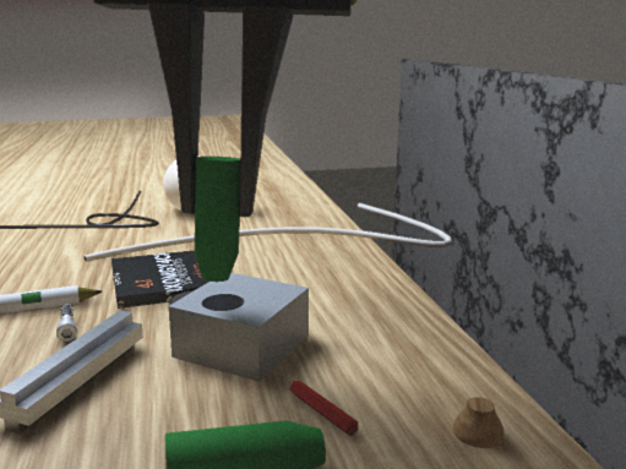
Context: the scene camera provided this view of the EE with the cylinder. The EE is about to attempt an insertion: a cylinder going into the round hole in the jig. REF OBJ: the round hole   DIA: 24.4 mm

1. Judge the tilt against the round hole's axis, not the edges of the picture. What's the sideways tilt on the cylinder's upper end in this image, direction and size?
Right, 4°
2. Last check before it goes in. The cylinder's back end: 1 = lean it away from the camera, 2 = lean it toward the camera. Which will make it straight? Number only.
2
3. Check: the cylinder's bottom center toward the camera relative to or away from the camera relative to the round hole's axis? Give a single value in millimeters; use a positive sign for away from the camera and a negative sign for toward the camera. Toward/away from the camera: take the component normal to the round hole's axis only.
-13
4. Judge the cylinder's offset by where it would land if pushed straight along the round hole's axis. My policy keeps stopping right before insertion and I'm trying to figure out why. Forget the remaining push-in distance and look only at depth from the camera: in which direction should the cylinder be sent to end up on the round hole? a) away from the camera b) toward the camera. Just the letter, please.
a
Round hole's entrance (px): (223, 302)
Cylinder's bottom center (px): (215, 278)
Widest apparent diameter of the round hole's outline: 43 px
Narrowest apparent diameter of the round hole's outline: 17 px
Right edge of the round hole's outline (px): (244, 301)
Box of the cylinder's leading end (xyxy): [202, 274, 228, 281]
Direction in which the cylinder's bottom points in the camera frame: [-0.05, 0.98, 0.20]
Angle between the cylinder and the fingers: 0 deg
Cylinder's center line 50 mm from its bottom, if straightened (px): (211, 188)
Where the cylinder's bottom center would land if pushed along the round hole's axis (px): (217, 311)
